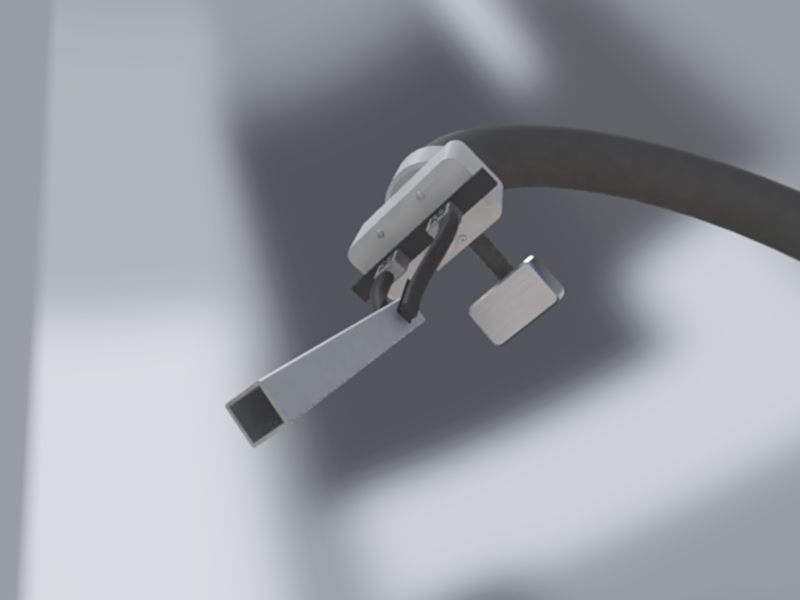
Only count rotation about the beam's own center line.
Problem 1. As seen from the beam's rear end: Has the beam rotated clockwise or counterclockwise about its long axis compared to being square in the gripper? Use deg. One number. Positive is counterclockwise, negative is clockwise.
+5

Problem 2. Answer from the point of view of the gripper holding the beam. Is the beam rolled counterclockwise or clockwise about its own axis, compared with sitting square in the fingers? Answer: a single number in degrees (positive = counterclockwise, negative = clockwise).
+5

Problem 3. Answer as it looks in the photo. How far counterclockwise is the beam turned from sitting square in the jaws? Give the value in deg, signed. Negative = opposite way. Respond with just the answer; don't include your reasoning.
-5

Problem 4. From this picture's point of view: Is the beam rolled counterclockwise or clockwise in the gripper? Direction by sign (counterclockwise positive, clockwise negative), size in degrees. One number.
-5
